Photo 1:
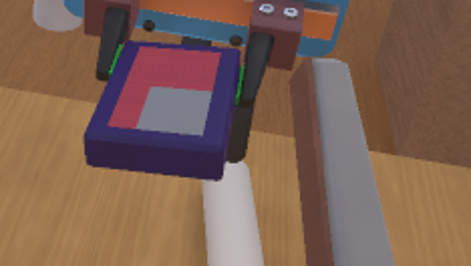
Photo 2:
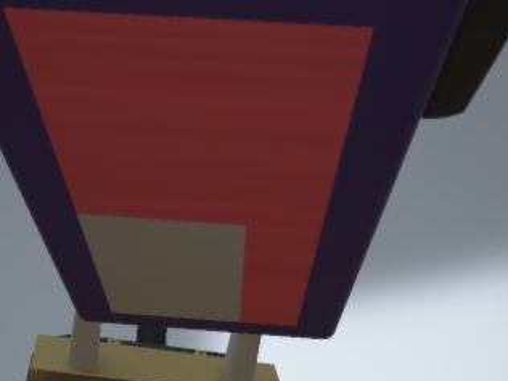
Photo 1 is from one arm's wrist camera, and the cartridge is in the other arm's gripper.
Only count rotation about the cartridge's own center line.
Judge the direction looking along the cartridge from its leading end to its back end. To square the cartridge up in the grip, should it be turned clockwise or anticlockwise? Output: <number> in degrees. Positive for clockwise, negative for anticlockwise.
7.0

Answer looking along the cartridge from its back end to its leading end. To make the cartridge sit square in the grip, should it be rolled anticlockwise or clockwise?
Anticlockwise
